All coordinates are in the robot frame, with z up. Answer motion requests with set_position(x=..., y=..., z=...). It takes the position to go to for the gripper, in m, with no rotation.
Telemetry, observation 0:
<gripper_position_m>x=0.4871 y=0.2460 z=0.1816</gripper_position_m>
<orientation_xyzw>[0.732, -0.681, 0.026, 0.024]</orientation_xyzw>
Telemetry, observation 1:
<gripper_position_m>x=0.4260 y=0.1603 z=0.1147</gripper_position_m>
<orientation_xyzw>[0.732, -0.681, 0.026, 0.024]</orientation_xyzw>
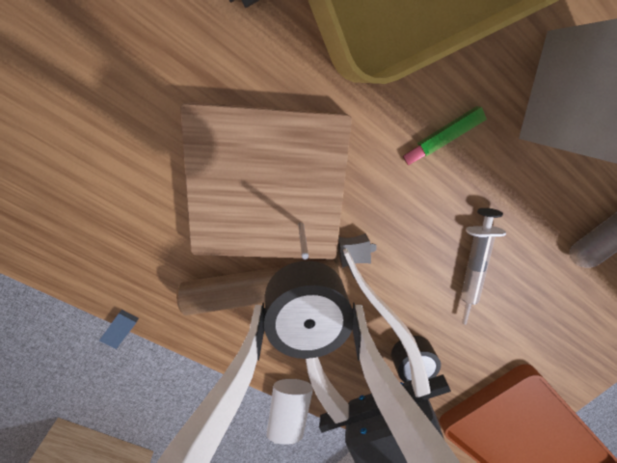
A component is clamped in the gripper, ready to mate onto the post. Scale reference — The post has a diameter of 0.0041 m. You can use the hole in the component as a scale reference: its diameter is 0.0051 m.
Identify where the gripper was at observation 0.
x=0.4871 y=0.2460 z=0.1816
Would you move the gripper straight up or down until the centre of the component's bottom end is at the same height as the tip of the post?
set_position(x=0.4260, y=0.1603, z=0.0779)
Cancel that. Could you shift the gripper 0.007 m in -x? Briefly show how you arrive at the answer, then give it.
Now at x=0.4260 y=0.1603 z=0.1147
Move by x=-0.0070 y=0.0000 z=0.0000
x: 0.4260 - 0.0070 = 0.4190
y: 0.1603 + 0.0000 = 0.1603
z: 0.1147 + 0.0000 = 0.1147
=> set_position(x=0.4190, y=0.1603, z=0.1147)
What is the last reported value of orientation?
[0.732, -0.681, 0.026, 0.024]
